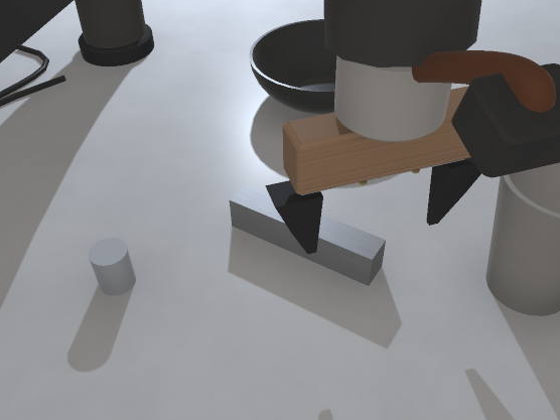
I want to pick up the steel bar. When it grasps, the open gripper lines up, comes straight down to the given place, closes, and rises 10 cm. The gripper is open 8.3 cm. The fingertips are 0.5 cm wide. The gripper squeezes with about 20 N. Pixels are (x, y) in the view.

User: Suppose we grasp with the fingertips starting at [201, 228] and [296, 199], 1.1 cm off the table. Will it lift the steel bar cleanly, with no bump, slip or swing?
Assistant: No
